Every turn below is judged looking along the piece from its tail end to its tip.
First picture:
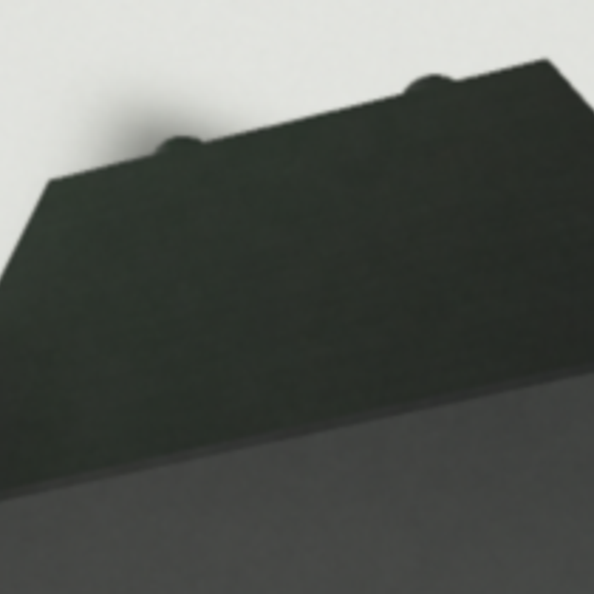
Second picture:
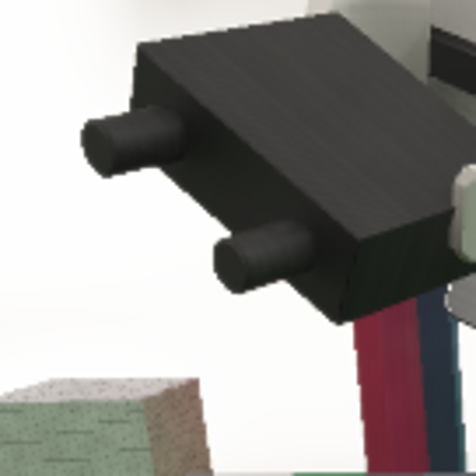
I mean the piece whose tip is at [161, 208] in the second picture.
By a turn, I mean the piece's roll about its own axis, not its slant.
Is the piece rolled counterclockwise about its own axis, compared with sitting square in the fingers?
yes
